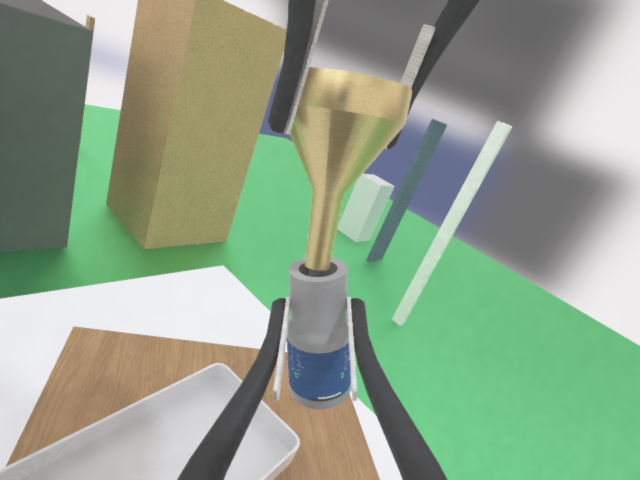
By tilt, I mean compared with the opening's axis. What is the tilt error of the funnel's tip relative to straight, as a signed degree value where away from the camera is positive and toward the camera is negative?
-7°
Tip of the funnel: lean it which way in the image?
Right
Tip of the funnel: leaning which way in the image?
Left
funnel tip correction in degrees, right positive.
10
